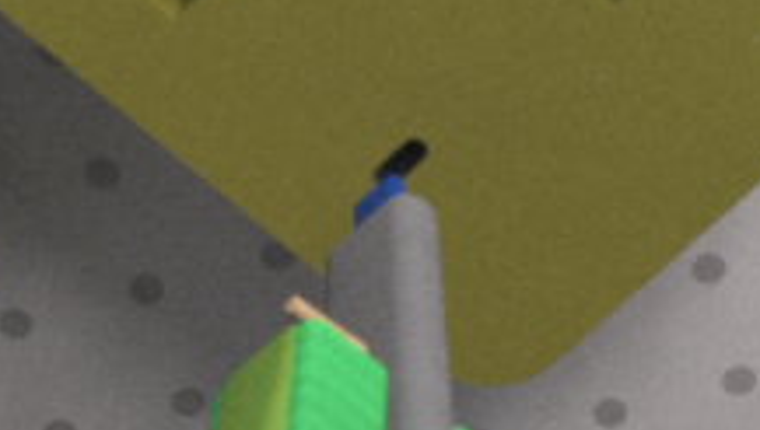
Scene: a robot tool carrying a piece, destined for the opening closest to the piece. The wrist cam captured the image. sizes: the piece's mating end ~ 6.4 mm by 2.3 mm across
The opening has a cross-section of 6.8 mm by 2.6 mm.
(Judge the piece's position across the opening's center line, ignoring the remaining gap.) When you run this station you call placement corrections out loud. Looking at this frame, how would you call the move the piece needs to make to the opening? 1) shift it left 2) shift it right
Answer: 2

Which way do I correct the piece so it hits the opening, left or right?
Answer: right

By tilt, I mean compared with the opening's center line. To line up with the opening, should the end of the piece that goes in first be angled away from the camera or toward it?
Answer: away

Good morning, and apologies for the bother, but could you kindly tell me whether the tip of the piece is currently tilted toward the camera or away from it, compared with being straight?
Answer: Toward

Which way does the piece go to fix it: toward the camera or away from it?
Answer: Away from the camera, 3.0 mm.

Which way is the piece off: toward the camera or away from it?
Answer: Toward the camera, 3.0 mm.

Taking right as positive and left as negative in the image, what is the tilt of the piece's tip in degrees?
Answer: -3°

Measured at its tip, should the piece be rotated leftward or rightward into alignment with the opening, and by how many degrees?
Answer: Rightward, 3°
